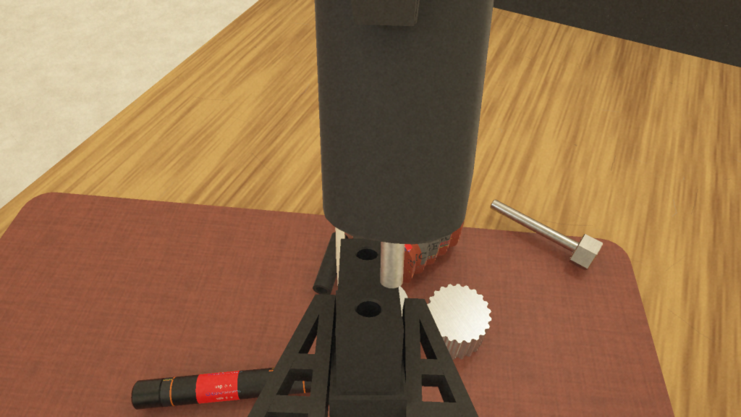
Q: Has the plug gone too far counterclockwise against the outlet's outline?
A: No

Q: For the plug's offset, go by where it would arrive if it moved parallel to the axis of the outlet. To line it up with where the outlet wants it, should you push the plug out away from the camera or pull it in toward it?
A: Pull in

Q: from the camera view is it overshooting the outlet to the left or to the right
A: to the right

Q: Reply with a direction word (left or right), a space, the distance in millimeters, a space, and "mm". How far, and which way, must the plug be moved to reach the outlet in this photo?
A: left 6.8 mm

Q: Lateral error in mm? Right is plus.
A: 6.8 mm
